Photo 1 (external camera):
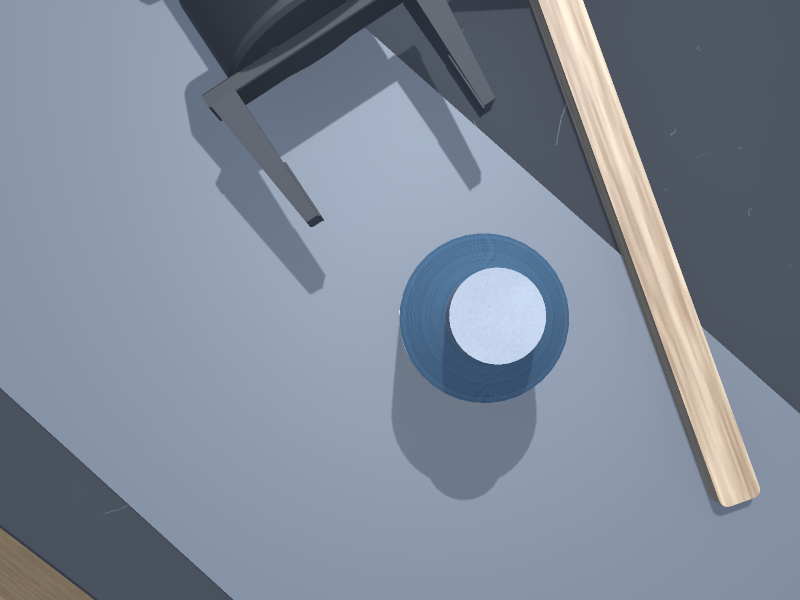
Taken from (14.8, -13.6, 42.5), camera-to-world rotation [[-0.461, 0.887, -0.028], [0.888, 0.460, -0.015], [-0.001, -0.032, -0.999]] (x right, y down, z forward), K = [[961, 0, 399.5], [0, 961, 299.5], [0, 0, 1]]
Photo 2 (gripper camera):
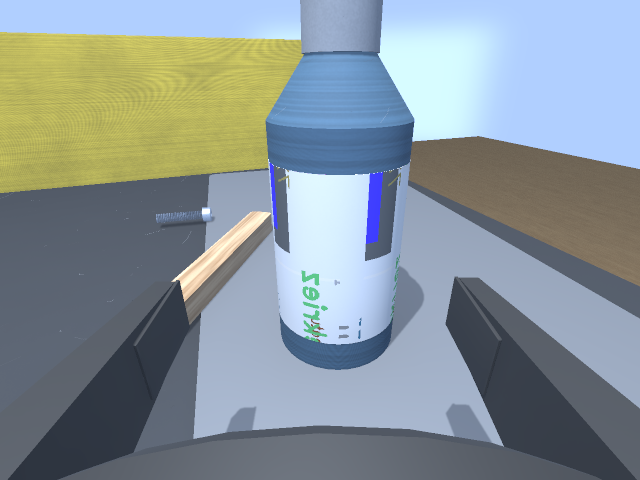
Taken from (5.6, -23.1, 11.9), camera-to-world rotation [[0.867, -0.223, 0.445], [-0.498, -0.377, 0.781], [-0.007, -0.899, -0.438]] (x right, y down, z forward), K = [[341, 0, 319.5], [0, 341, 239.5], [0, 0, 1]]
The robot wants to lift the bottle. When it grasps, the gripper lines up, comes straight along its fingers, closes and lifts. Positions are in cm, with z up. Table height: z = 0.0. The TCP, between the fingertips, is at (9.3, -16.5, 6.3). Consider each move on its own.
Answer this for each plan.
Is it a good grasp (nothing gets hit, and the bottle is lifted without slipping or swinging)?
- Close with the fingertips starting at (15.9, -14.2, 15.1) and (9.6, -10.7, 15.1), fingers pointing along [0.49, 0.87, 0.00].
No.
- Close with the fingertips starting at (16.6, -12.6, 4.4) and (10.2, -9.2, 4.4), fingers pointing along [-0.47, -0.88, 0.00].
Yes.
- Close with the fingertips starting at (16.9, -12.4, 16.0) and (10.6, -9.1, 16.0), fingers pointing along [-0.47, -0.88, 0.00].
No.
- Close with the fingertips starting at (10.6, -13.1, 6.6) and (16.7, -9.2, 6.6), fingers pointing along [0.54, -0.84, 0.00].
Yes.
